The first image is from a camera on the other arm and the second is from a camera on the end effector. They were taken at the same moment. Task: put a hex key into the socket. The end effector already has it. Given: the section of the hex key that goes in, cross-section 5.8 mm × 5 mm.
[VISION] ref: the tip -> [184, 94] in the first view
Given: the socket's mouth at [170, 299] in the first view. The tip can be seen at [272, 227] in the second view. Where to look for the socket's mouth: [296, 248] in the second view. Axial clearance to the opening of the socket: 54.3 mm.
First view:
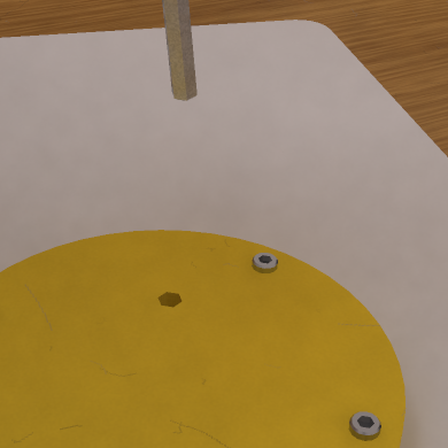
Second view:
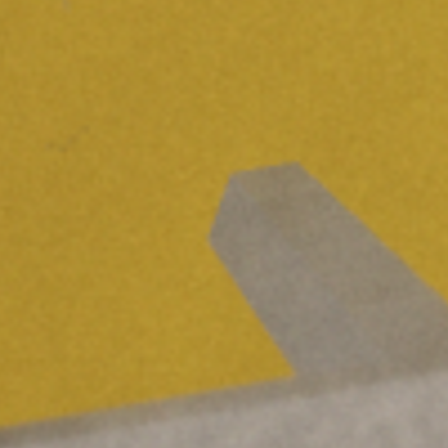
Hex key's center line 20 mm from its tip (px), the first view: [176, 12]
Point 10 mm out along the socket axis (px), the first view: [171, 266]
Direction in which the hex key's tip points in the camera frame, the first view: [0.03, 0.81, 0.59]
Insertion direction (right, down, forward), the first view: [-0.08, 0.86, 0.50]
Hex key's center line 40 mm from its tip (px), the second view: [431, 417]
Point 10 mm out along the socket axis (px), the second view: [301, 252]
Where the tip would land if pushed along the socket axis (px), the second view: [255, 212]
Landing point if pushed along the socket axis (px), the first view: [178, 293]
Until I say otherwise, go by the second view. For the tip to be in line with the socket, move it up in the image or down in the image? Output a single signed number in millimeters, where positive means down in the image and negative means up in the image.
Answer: +2.0
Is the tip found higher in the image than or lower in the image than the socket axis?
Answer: Higher
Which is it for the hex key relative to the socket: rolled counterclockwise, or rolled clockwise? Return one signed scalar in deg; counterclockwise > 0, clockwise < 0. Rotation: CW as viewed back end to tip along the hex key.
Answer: -7
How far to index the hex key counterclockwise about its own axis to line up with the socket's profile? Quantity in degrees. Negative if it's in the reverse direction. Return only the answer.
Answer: +7
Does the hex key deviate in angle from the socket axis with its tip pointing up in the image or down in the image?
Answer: Up
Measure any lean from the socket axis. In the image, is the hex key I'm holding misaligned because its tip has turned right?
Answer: No
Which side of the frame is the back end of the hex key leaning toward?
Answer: Right
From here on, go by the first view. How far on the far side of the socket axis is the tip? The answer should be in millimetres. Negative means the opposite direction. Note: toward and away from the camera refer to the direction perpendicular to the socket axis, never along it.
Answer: +2.5
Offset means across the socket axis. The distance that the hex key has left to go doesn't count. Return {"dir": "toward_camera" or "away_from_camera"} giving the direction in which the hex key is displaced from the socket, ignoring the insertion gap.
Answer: {"dir": "away_from_camera"}
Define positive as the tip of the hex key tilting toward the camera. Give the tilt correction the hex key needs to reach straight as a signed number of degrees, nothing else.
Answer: 6
